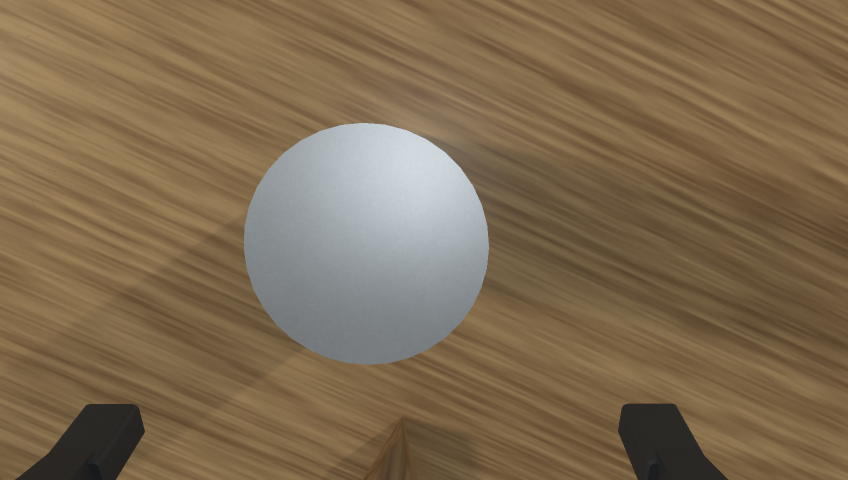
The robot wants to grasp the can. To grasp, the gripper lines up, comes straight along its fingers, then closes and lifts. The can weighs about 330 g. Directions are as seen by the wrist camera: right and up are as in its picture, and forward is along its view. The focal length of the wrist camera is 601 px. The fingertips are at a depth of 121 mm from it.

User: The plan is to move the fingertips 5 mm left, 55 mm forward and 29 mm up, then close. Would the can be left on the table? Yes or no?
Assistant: No
